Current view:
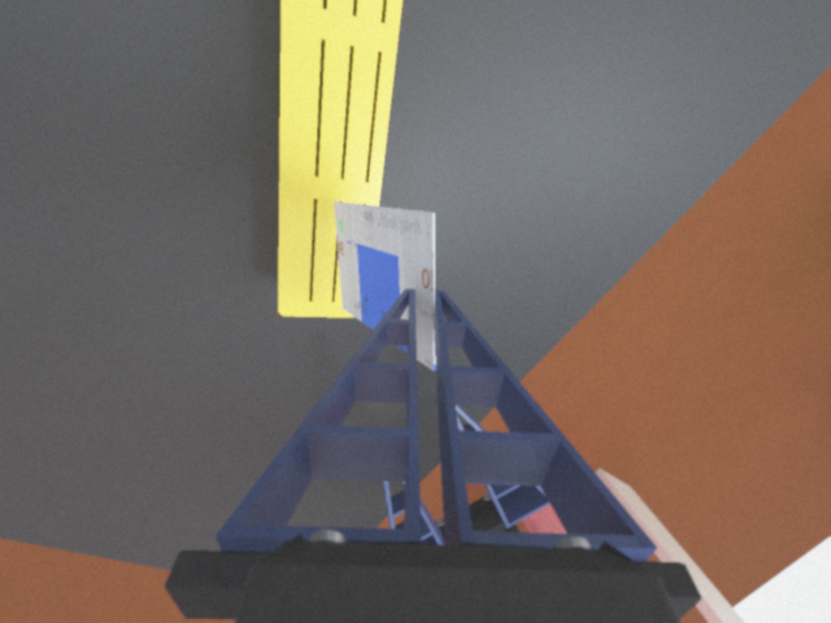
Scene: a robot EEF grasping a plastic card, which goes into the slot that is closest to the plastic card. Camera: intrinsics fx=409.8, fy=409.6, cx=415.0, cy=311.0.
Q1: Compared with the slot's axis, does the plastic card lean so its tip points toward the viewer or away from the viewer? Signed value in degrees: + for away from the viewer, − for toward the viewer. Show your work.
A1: Tip at (339, 257)
50 mm back along its center line: (384, 275)
If it were straight, that would be at (350, 300)
The difference has a component of 12.9 px toward the viewer
At about 2.27 px/mm, that's 12.9 / 2.27 = 5.7 mm
Its rear end leans asin(5.7 / 50) = 7° that way, so its tip points away from the viewer
=> 7
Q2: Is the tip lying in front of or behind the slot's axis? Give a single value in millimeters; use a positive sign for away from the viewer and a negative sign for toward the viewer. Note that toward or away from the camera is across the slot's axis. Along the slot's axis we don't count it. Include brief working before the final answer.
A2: Tip at (339, 257), slot at (336, 254)
Gap along the axis ≈ 6.9 mm
Pushed straight in, it lands at (337, 252)
Its miss has a component of 1.9 px toward the viewer
Scale that way ≈ 1.85 px/mm
Offset = 1.9 / 1.85 = 1.0 mm
=> -1.0
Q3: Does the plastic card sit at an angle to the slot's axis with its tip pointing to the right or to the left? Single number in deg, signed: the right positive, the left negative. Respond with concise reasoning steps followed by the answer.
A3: Tip at (339, 257)
50 mm back along its center line: (384, 275)
If it were straight, that would be at (350, 300)
The difference has a component of 39.4 px to the right
At about 2.52 px/mm, that's 39.4 / 2.52 = 15.6 mm
Its rear end leans asin(15.6 / 50) = 18° that way, so its tip points to the left
=> -18
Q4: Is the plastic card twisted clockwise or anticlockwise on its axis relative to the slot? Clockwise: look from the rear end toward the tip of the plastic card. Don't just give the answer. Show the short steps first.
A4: Across its tip, its midline runs from (334, 204) to (342, 305)
Matched to the slot, that would run from (340, 204) to (337, 306)
So it's rolled about 6° anticlockwise
=> Anticlockwise
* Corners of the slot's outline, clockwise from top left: (338, 202), (342, 203), (334, 301), (331, 301)
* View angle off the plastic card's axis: 23 deg
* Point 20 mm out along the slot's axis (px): (340, 269)
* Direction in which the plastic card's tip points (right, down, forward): [-0.52, -0.26, 0.82]
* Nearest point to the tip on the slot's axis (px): (337, 259)
